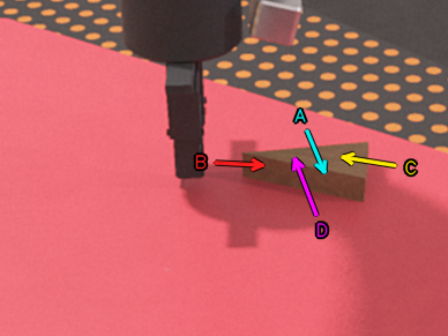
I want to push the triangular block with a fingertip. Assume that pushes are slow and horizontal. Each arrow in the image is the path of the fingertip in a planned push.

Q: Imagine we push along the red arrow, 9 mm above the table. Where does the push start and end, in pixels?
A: From (216, 162) to (262, 165)

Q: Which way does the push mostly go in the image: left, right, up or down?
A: right

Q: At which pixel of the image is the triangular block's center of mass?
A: (325, 169)

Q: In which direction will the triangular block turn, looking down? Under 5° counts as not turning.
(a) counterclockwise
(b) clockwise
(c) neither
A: c
